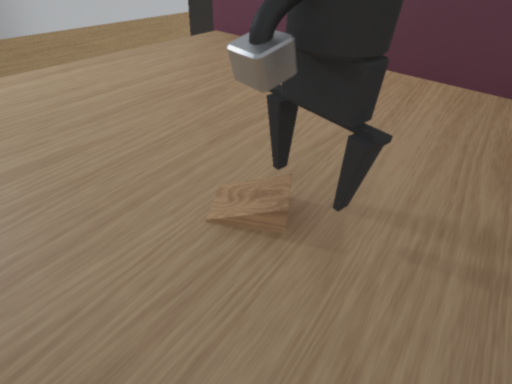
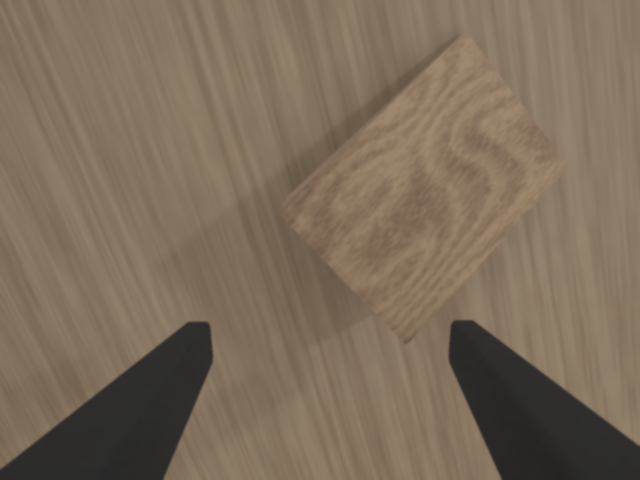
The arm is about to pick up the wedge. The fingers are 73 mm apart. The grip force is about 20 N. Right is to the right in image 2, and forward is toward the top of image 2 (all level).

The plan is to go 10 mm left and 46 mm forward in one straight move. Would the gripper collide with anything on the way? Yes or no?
No
